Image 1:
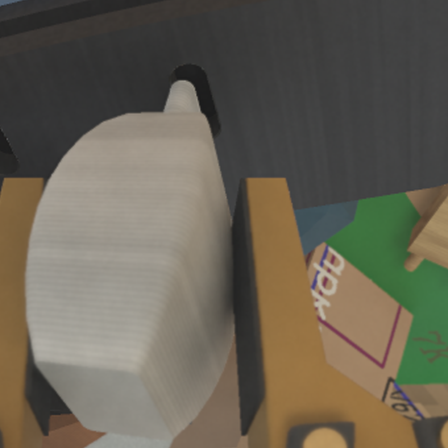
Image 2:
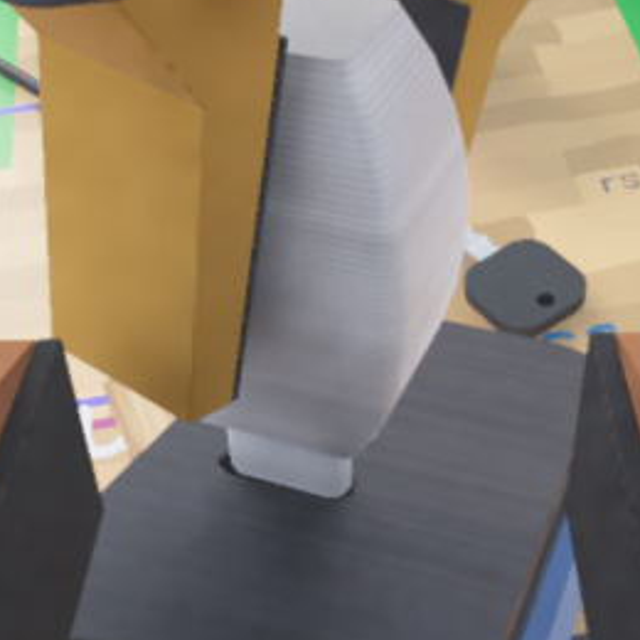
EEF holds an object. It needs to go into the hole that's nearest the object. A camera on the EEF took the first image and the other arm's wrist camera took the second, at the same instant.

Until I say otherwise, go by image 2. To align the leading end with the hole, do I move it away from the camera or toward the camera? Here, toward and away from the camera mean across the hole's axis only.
away

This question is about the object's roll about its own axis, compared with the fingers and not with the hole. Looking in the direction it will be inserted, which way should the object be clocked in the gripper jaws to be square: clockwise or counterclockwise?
Clockwise

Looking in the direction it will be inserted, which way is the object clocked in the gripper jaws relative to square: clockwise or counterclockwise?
Counterclockwise

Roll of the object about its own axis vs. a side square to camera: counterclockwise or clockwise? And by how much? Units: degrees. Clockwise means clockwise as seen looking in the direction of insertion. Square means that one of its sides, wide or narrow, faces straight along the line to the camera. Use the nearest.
clockwise, 27 degrees

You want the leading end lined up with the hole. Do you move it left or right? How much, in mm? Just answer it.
left, 0.4 mm

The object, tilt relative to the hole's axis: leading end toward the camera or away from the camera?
away

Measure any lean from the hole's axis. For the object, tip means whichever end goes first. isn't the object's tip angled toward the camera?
no

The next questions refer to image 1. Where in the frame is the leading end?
(190, 112)

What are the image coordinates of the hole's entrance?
(196, 104)

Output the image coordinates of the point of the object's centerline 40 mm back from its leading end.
(128, 333)

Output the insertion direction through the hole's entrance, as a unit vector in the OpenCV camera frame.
[0.03, -0.72, 0.69]

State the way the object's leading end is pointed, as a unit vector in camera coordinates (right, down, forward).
[0.23, -0.74, 0.63]

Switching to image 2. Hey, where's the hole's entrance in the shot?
(287, 472)

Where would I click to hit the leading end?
(290, 475)

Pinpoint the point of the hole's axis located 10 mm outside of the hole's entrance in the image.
(290, 392)

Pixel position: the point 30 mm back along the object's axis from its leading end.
(274, 234)

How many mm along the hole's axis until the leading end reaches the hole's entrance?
0.5 mm

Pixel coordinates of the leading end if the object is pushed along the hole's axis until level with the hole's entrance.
(290, 479)

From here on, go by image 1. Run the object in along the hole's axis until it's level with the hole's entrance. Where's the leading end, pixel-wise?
(190, 109)

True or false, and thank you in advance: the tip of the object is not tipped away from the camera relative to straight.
True

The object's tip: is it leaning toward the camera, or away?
toward
